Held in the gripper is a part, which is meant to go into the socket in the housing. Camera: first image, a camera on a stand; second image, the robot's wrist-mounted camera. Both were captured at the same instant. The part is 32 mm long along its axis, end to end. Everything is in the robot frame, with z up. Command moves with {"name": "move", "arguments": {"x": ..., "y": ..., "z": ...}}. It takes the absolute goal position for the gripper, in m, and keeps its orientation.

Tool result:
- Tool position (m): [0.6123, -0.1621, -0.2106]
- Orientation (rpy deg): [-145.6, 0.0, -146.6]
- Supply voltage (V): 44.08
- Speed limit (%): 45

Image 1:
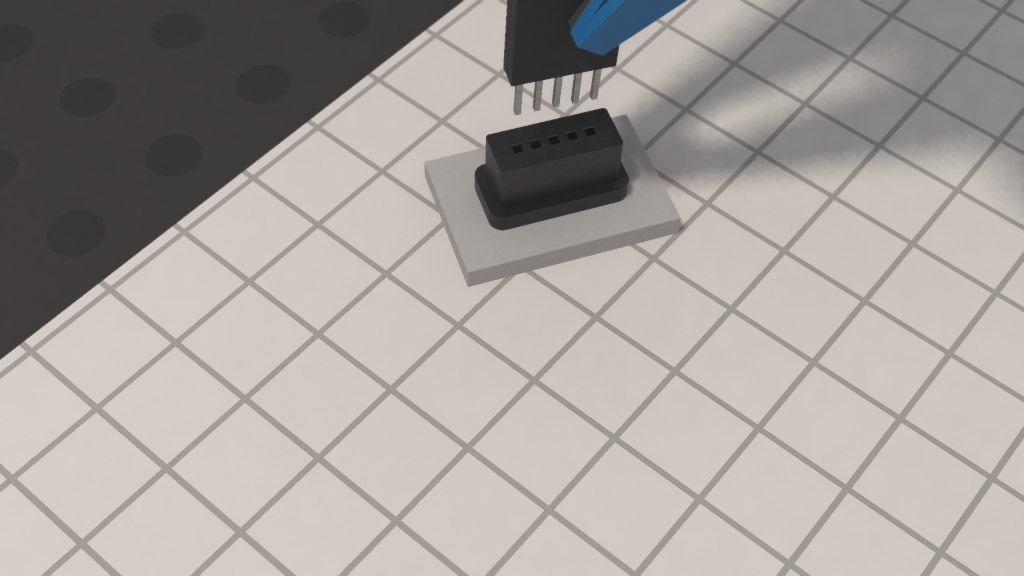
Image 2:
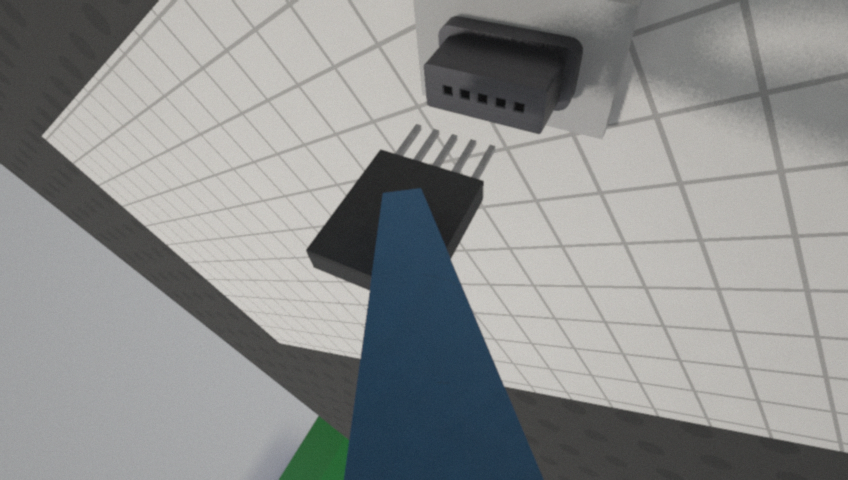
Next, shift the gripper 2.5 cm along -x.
{"name": "move", "arguments": {"x": 0.5873, "y": -0.1621, "z": -0.2106}}
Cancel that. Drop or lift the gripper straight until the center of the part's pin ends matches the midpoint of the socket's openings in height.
{"name": "move", "arguments": {"x": 0.6123, "y": -0.1621, "z": -0.2208}}
